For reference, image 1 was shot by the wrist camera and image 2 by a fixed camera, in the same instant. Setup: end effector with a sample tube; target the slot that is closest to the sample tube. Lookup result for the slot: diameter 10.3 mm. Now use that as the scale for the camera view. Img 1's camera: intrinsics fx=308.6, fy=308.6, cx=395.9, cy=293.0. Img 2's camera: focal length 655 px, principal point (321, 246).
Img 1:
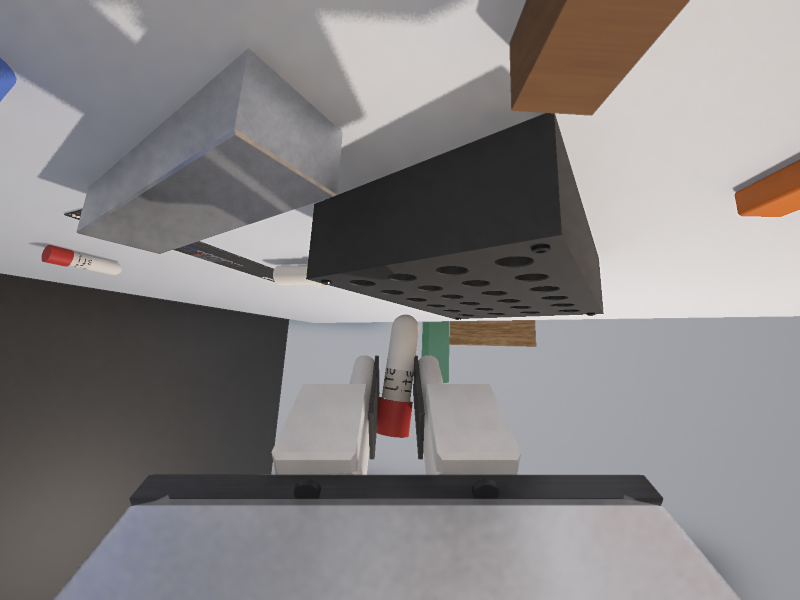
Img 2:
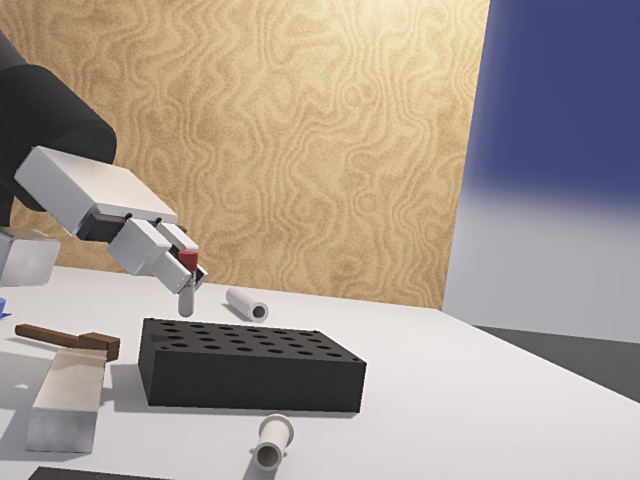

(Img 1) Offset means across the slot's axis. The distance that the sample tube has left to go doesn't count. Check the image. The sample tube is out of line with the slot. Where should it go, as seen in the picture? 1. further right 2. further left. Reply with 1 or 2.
2
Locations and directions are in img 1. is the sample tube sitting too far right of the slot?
yes
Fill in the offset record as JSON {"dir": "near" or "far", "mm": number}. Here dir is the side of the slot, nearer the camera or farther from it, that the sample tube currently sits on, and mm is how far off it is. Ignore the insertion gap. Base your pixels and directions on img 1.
{"dir": "far", "mm": 4.0}
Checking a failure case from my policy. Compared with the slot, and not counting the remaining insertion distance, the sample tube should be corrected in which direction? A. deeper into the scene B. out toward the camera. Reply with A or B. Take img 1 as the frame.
B
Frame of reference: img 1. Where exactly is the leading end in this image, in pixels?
(407, 315)
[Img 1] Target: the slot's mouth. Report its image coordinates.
(402, 277)
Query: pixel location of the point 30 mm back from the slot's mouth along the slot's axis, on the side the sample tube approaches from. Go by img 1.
(398, 362)
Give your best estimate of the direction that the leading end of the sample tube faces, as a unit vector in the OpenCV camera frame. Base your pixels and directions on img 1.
[0.14, -0.96, 0.25]
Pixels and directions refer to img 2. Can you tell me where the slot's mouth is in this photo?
(175, 337)
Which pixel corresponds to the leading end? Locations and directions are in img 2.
(185, 317)
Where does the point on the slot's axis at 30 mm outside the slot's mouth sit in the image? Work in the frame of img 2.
(181, 289)
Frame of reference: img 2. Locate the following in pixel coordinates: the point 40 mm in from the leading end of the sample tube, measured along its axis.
(188, 252)
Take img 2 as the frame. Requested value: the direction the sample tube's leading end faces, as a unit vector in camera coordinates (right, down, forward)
[-0.07, 0.99, 0.13]
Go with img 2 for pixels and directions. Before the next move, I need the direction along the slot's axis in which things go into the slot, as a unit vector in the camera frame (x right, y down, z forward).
[-0.14, 0.99, 0.05]
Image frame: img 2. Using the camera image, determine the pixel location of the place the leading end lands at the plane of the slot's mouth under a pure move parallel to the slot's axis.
(182, 337)
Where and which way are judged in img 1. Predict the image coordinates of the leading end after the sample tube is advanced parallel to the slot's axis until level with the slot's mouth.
(408, 280)
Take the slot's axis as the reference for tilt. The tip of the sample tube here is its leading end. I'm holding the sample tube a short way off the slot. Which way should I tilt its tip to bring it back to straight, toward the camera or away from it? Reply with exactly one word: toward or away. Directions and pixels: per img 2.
toward
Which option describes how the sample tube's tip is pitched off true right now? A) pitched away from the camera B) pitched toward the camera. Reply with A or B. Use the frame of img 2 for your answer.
A
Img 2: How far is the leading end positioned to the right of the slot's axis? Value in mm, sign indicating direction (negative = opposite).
4.6
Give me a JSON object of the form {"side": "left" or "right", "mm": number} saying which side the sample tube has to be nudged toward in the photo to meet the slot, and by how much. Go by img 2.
{"side": "left", "mm": 4.6}
